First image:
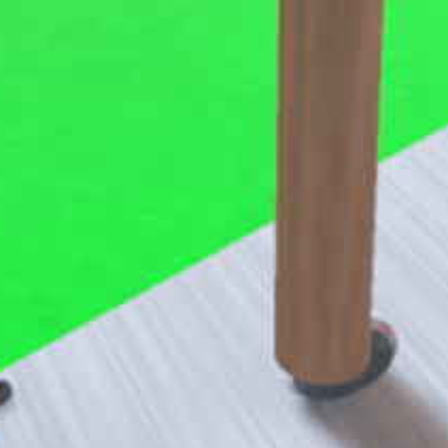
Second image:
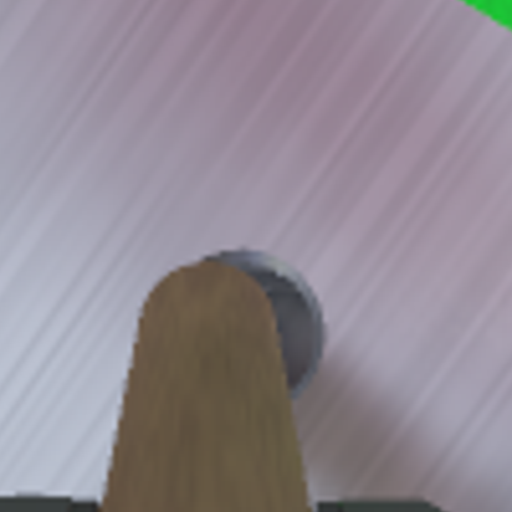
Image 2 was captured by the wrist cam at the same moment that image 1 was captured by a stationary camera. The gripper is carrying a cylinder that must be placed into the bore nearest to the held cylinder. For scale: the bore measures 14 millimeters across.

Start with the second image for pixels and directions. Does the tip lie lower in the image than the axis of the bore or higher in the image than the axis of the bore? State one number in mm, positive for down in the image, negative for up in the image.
0
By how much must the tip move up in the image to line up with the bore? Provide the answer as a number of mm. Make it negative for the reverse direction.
0
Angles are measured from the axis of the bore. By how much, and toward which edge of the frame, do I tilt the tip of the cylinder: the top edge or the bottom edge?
17° toward the bottom edge
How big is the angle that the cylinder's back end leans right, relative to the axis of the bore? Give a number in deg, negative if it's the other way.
+13
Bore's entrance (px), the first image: (339, 356)
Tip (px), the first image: (321, 354)
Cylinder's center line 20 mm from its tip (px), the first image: (325, 223)
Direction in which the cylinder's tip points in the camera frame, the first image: [0.04, 0.92, 0.39]
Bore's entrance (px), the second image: (237, 336)
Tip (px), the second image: (207, 329)
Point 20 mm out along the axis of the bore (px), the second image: (184, 310)
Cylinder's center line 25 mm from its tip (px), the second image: (206, 390)
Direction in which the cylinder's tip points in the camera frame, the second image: [0.06, -0.22, 0.97]
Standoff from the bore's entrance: 2 mm
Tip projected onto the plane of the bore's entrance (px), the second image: (213, 332)
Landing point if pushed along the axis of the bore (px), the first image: (328, 368)
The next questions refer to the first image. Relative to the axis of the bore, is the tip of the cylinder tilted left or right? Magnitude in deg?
21° left
